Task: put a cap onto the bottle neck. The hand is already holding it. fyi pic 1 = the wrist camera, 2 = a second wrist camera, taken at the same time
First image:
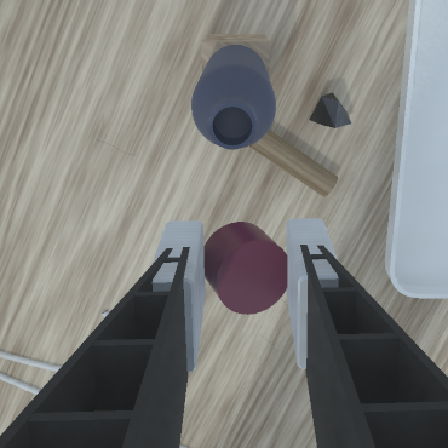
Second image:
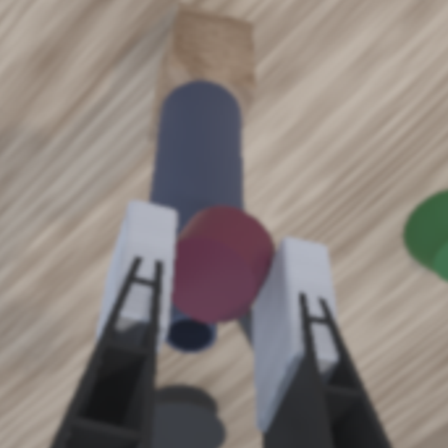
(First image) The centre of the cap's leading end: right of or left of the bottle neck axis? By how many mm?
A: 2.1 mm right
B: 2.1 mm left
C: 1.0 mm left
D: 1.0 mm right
A

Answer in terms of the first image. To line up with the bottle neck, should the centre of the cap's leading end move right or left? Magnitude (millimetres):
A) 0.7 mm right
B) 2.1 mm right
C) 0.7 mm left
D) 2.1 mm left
D

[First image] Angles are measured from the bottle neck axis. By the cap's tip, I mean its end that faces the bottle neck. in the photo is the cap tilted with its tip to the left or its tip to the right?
left

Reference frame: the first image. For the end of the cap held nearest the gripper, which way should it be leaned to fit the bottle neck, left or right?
left

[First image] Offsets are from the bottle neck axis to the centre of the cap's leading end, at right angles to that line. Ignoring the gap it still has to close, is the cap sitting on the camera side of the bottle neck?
No

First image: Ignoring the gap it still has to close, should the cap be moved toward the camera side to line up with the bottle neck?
Yes
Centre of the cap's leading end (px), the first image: (235, 256)
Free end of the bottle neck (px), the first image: (232, 126)
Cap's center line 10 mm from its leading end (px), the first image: (249, 271)
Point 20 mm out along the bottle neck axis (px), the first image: (231, 144)
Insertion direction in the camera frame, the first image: [-0.04, -0.26, 0.96]
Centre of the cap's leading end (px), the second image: (230, 247)
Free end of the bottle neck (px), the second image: (189, 334)
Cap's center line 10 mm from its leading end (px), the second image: (213, 272)
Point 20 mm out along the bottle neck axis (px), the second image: (186, 396)
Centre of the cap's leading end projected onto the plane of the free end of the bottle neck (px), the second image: (229, 223)
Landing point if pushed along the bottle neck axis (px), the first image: (236, 243)

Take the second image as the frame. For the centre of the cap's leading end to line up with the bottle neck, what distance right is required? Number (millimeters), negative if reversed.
-8.0

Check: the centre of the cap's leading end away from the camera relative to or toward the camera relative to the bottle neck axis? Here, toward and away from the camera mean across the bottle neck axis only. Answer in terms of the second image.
Toward
